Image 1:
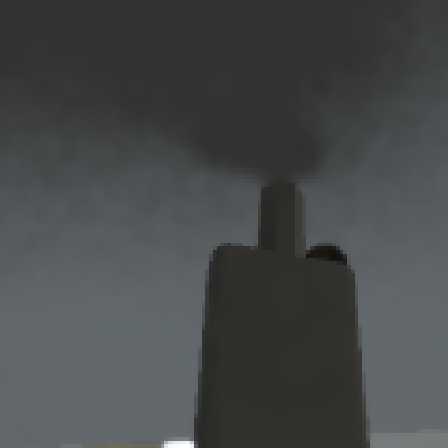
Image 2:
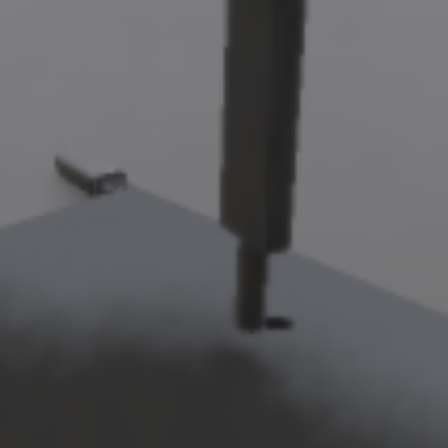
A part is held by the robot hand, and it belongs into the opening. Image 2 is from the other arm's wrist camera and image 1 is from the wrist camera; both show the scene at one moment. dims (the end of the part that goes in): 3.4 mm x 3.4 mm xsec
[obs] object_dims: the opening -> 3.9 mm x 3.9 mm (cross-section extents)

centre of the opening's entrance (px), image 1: (324, 265)
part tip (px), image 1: (280, 199)
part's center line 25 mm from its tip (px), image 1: (280, 386)
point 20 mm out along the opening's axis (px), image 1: (342, 410)
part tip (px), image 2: (249, 326)
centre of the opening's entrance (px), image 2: (277, 323)
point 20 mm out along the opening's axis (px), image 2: (281, 171)
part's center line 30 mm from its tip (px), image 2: (262, 78)
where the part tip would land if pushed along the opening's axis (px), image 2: (249, 355)
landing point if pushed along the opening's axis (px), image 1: (278, 176)
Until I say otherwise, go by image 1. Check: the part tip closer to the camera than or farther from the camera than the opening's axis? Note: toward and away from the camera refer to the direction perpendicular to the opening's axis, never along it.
closer
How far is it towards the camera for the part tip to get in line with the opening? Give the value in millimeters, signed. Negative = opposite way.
-9
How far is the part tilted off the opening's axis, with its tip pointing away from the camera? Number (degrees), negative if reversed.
0
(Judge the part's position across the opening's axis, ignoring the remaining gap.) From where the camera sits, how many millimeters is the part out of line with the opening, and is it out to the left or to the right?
3 mm, to the left
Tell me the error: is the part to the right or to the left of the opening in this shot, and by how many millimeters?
To the left, 3 millimeters
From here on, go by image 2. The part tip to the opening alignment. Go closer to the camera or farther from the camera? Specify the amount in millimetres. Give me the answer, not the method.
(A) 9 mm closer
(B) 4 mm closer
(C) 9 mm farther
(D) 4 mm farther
C
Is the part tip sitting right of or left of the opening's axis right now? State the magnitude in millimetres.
left, 3 mm
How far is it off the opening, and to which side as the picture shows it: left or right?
3 mm to the left
